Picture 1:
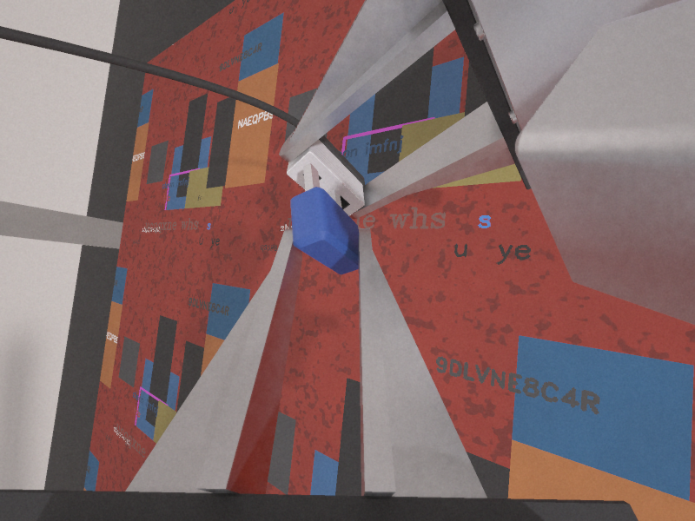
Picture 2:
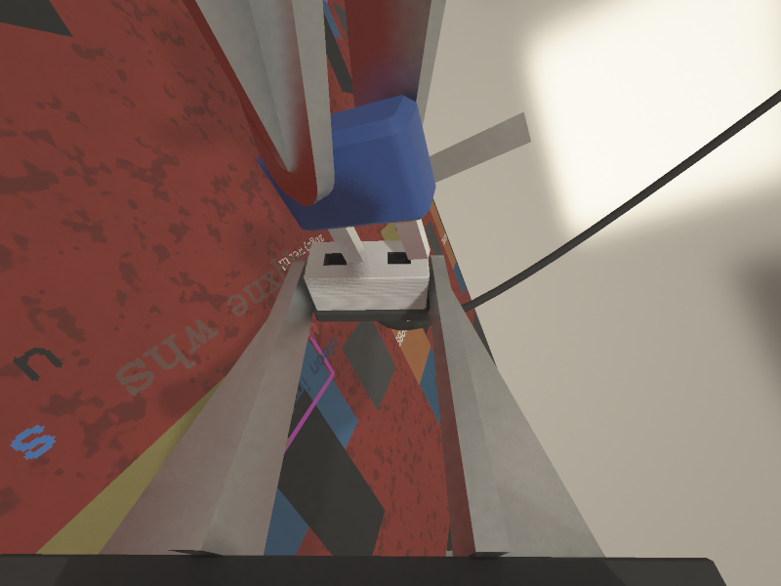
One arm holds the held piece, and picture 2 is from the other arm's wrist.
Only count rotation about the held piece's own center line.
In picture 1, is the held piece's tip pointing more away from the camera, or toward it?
Away
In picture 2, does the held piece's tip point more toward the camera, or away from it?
Away
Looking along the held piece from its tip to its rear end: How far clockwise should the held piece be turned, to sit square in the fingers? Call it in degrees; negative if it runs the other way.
-25
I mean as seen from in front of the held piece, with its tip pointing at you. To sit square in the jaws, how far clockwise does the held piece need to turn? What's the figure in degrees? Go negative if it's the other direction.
-25
